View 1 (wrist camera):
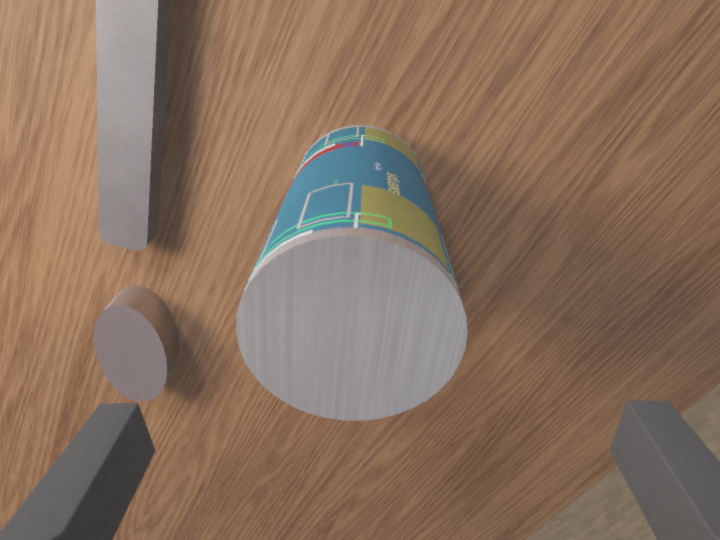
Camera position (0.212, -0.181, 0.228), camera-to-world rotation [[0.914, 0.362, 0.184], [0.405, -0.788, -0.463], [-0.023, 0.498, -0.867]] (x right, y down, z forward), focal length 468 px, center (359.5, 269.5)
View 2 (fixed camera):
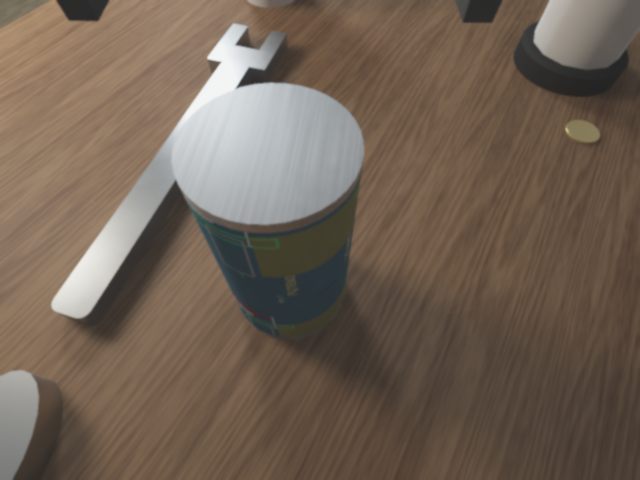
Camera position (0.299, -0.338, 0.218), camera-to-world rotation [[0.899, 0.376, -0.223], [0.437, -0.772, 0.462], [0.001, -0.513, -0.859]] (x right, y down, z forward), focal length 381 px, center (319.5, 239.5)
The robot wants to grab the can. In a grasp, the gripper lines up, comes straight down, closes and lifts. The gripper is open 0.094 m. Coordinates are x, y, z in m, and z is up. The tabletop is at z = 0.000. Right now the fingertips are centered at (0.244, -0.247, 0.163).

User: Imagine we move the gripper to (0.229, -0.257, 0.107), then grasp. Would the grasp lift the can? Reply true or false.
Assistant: true

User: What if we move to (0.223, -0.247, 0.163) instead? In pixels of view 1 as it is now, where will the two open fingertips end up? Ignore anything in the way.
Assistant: (41, 396) and (528, 393)

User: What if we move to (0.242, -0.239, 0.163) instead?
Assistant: (146, 399) and (638, 396)

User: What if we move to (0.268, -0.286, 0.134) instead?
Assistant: (239, 457) and (552, 456)
